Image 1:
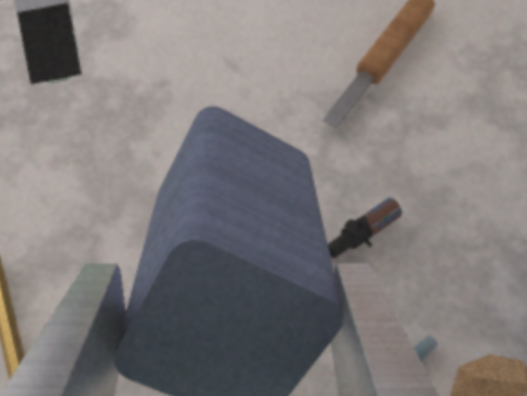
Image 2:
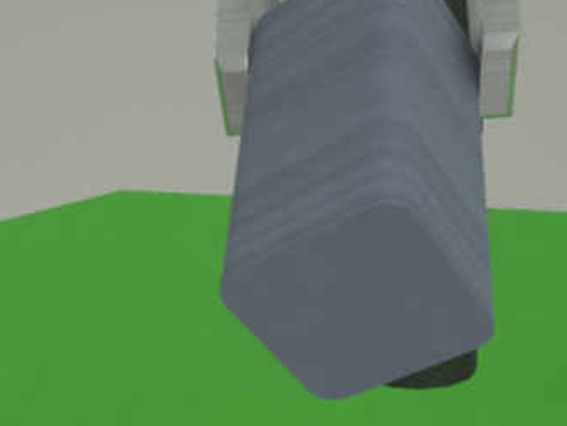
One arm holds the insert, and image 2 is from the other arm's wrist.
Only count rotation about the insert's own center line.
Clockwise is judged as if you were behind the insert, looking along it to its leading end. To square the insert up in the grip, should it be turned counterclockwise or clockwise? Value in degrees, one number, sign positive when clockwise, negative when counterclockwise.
-29
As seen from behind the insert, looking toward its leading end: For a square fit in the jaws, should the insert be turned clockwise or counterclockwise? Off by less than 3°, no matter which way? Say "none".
counterclockwise
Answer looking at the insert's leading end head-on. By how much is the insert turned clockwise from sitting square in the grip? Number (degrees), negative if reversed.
-29
